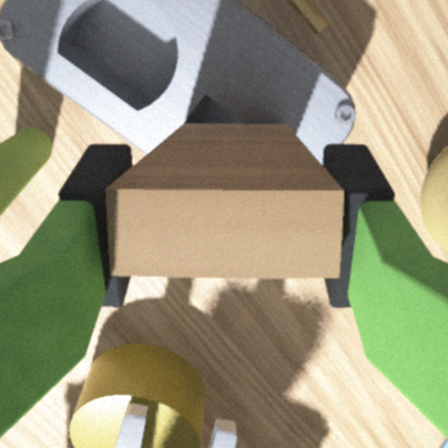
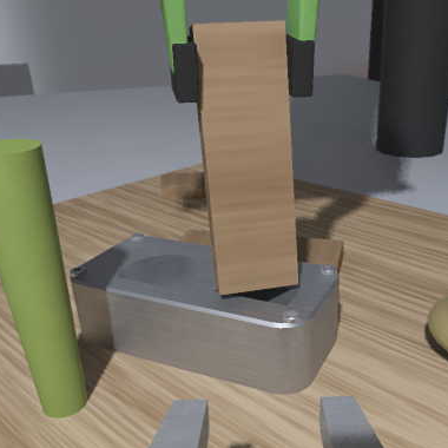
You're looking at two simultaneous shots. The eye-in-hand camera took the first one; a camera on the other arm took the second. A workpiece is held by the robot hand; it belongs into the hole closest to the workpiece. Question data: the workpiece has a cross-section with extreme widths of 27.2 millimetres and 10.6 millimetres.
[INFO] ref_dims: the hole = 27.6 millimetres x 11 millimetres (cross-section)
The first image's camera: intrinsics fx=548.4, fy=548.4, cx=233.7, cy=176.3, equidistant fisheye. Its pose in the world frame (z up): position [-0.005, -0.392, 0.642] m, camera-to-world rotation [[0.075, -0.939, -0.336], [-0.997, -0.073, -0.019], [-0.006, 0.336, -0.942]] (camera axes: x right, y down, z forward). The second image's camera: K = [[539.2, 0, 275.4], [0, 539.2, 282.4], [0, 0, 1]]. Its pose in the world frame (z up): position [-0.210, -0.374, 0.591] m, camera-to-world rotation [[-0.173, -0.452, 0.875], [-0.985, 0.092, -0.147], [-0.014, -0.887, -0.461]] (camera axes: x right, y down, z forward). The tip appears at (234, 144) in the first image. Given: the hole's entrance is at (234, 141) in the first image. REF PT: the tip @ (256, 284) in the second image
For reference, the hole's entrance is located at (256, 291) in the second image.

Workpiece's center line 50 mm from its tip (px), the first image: (230, 181)
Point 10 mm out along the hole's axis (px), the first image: (234, 152)
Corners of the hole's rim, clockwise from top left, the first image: (205, 93), (288, 156), (262, 186), (180, 126)
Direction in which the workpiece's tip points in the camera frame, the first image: [0.02, -0.19, 0.98]
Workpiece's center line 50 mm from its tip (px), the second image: (244, 135)
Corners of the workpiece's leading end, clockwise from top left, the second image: (215, 285), (290, 275), (298, 284), (219, 295)
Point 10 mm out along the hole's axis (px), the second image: (255, 265)
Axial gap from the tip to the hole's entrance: 2.5 mm
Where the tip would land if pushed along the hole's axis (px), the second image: (256, 291)
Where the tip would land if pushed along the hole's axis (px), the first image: (234, 141)

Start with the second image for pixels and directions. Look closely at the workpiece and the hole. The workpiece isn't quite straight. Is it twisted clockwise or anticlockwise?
anticlockwise

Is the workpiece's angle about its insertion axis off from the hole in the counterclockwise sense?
Yes.

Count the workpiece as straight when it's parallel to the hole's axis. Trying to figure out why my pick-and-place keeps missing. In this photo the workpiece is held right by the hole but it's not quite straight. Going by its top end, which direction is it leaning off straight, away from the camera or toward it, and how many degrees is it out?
Away from the camera, 9°

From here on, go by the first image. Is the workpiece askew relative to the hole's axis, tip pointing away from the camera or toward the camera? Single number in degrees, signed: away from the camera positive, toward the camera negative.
9
